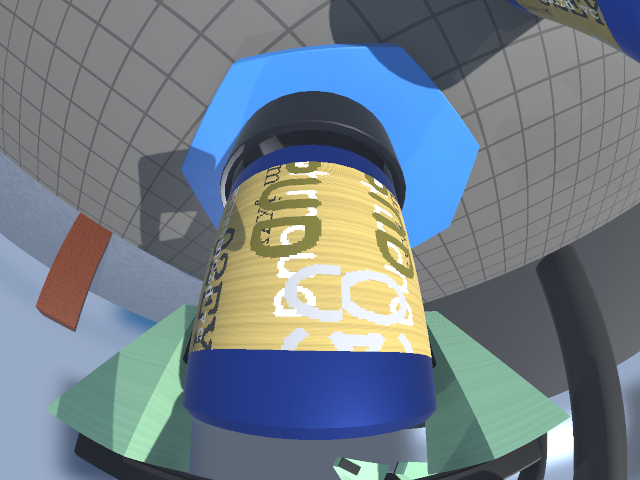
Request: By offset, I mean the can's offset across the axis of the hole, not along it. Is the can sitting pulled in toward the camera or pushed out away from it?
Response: Pulled in toward the camera, 1.3 mm.
